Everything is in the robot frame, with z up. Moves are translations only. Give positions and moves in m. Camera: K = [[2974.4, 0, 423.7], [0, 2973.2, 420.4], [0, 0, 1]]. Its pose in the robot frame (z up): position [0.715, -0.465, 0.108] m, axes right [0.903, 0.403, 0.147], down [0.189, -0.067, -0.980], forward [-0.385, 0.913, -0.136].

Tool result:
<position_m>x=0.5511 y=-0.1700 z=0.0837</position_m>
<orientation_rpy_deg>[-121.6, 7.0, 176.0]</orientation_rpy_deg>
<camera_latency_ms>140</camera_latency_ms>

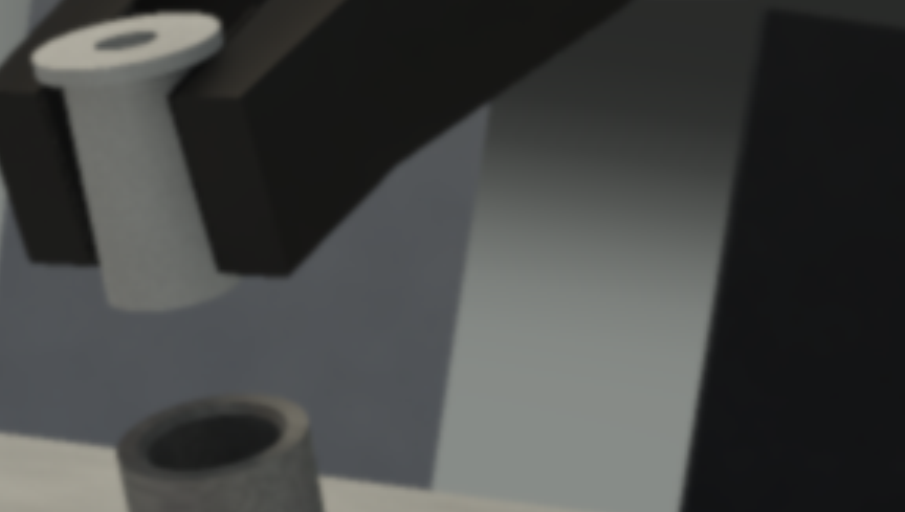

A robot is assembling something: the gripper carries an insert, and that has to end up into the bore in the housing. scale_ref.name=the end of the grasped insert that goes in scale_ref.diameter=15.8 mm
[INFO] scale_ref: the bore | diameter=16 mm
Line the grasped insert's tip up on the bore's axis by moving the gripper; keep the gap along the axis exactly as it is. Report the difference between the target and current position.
x=0.0019 y=-0.0014 z=-0.0003
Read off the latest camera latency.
140 ms
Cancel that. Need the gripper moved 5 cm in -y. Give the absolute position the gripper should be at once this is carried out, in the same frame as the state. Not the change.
x=0.5511 y=-0.2200 z=0.0837
